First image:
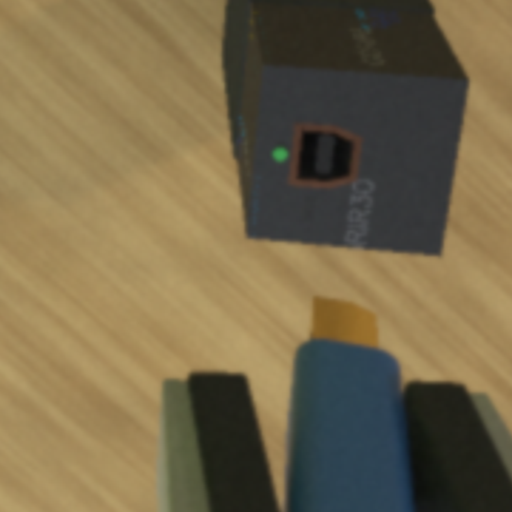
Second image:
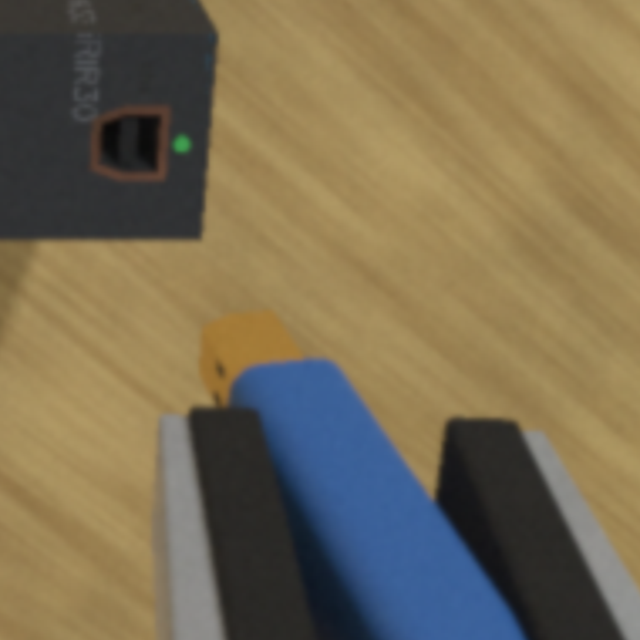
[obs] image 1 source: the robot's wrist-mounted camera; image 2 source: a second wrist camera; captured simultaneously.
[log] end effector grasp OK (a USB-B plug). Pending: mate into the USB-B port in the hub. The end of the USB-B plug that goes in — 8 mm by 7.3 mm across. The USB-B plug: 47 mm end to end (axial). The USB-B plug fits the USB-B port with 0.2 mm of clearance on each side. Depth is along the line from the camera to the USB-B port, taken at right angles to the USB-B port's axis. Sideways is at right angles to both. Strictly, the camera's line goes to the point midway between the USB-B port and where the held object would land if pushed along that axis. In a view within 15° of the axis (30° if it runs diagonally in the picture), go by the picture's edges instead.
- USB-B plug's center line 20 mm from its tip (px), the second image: [316, 483]
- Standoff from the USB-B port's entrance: 42.2 mm

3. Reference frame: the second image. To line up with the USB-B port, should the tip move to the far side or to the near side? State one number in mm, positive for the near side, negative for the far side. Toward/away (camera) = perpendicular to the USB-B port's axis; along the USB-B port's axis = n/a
1.3

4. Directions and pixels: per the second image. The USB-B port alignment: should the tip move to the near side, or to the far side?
Near side
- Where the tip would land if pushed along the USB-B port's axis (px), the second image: [155, 144]
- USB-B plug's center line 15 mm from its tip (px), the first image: [343, 412]
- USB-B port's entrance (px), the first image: [325, 156]
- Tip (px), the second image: [234, 345]
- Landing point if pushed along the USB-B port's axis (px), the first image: [302, 154]
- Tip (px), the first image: [341, 327]
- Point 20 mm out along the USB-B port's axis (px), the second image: [158, 226]

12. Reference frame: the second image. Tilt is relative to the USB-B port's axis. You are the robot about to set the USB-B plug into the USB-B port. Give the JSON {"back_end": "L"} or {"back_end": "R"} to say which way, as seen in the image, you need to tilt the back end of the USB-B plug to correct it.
{"back_end": "L"}
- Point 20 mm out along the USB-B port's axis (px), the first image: [344, 229]
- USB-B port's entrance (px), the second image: [129, 143]

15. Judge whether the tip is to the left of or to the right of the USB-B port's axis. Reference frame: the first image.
Left

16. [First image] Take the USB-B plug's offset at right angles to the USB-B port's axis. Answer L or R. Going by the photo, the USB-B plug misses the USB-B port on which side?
L
